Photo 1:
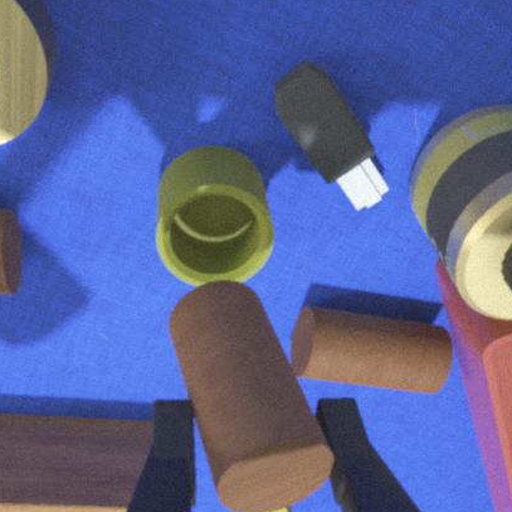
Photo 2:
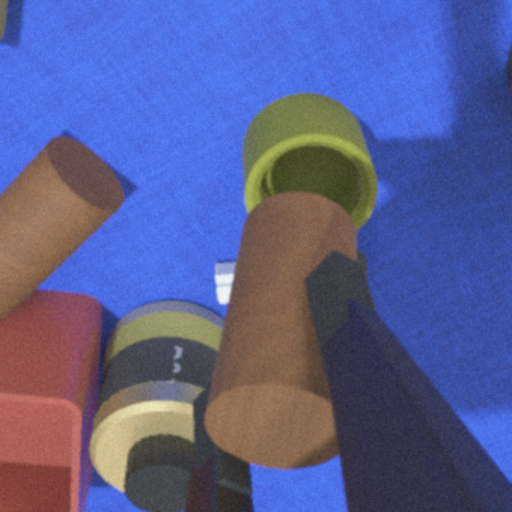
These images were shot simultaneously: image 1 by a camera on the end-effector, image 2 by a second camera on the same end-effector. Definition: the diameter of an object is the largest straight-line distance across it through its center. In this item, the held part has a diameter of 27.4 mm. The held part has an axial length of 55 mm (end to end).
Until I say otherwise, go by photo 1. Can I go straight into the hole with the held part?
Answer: No. Tilt the held part's tail end 11° to the left and 4° toward the viewer, pivoting on its tip. Shift the held part 2 mm to the right and 8 mm toward the viewer. Then push it straight in.
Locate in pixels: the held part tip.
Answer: (215, 319)
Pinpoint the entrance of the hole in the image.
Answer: (215, 239)
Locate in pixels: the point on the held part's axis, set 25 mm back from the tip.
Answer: (239, 382)
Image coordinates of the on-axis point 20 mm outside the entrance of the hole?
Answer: (219, 277)
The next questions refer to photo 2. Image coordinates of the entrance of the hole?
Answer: (311, 195)
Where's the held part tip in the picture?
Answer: (299, 237)
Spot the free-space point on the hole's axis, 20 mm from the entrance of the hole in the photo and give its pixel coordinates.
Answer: (318, 235)
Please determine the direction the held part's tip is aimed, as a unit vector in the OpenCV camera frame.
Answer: [0.15, -0.70, 0.70]
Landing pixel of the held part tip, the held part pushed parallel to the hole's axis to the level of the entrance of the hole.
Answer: (290, 177)
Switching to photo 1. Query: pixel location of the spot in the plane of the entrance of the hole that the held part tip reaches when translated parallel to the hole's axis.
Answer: (210, 261)
